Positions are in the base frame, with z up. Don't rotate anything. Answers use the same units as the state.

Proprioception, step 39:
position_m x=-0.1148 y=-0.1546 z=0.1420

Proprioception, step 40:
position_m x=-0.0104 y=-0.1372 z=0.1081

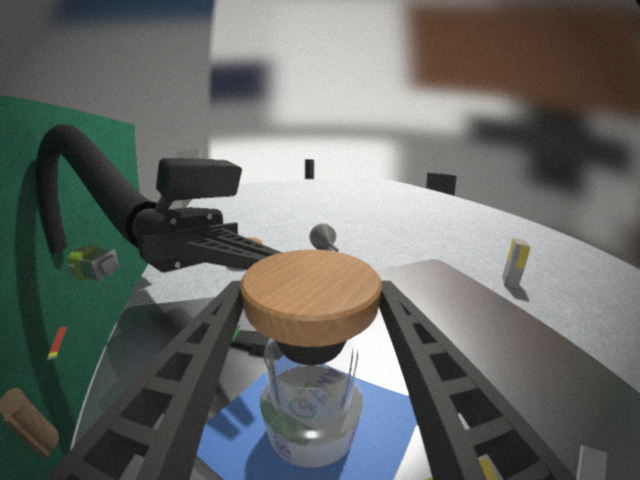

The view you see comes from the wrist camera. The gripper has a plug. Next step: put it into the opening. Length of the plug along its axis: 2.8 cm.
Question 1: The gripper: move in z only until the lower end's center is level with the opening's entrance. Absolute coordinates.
x=-0.0104 y=-0.1372 z=0.1030
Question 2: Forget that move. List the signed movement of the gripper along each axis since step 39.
x=0.1044 y=0.0174 z=-0.0339
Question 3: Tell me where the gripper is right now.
x=-0.0104 y=-0.1372 z=0.1081
